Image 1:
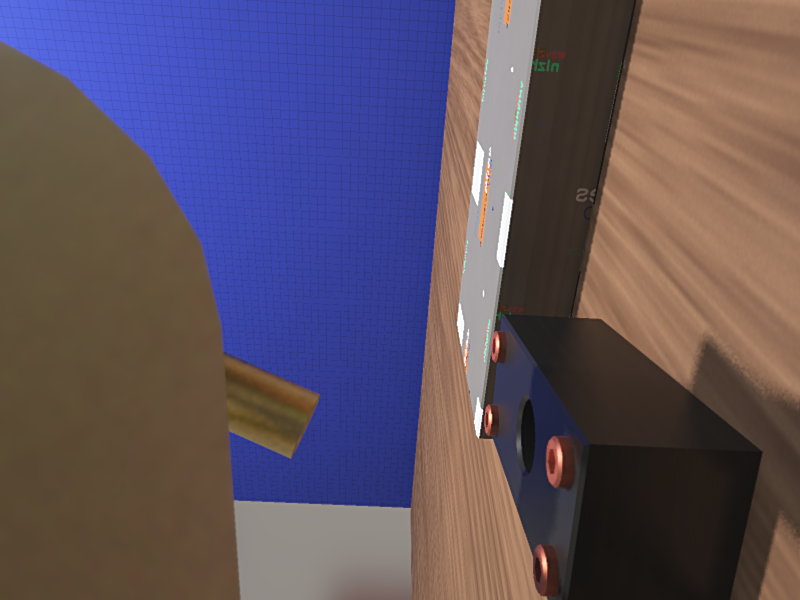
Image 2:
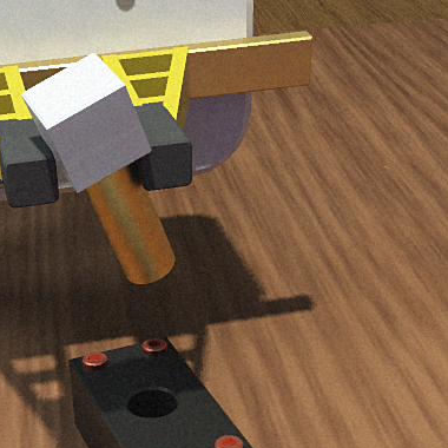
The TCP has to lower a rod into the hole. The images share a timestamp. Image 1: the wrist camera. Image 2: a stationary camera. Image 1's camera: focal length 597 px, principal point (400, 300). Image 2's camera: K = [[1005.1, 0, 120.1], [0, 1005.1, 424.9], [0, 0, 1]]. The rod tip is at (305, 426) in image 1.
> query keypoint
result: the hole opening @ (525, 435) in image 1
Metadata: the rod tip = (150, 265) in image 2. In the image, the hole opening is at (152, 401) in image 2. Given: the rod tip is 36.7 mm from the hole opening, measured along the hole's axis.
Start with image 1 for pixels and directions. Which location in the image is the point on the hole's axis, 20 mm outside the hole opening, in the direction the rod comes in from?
(405, 430)
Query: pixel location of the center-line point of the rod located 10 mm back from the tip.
(251, 401)
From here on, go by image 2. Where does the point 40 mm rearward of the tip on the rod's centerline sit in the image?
(81, 112)
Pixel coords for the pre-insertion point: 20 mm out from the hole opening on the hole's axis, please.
(148, 330)
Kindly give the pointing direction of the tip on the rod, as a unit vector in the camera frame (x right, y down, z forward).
[0.35, 0.61, 0.71]
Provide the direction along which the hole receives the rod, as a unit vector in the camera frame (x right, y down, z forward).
[0.06, 0.81, 0.59]
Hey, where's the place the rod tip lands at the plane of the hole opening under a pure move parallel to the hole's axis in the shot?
(156, 403)
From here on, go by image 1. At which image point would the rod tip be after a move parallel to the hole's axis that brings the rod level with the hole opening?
(523, 435)
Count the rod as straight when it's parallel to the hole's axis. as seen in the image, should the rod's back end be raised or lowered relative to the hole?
it should be lowered.
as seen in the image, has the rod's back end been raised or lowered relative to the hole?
it's been raised.
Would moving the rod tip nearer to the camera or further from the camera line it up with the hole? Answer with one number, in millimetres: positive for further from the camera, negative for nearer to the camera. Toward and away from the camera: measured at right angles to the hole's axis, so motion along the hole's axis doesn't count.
-1.2
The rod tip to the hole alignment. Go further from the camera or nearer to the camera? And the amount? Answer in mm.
Nearer, 1.2 mm
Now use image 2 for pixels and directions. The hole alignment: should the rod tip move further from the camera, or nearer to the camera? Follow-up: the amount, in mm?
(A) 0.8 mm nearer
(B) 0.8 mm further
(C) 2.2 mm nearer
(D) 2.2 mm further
B
